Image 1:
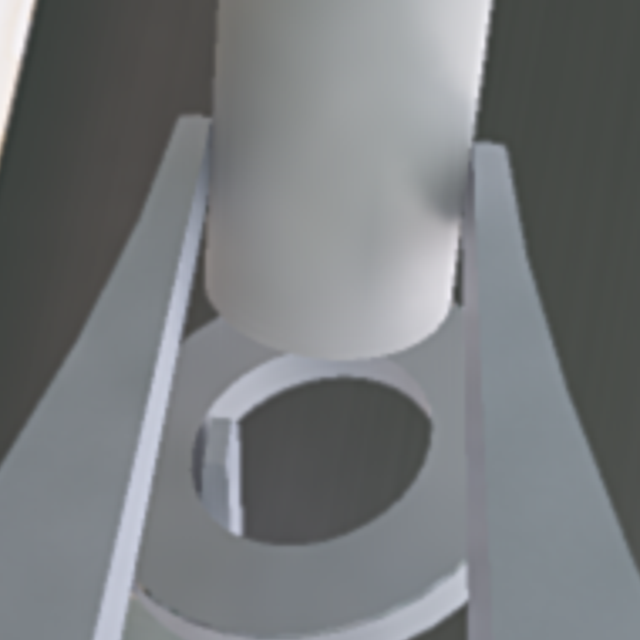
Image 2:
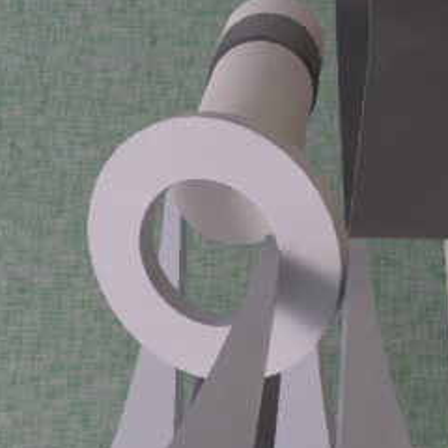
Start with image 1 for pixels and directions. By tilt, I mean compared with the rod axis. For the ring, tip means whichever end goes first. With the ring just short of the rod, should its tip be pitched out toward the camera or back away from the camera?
Back away from the camera
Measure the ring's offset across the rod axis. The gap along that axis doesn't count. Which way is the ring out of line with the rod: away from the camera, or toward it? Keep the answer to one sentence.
It is out of line away from the camera.
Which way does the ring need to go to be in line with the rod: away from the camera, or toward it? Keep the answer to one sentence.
It needs to go toward the camera.
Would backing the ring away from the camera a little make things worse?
Yes
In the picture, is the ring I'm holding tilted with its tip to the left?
Yes
